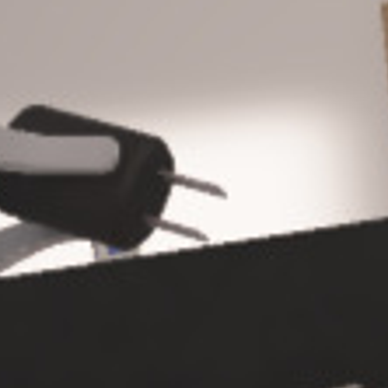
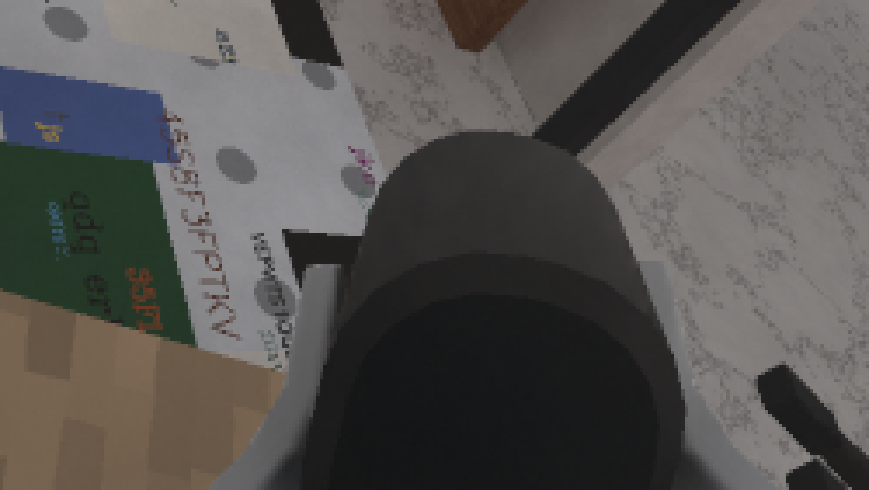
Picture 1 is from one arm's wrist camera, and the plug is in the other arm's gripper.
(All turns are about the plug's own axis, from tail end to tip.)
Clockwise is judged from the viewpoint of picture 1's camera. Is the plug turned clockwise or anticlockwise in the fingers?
anticlockwise
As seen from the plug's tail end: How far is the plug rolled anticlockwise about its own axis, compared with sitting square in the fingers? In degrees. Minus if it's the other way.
-15
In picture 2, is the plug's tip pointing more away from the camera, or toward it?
away
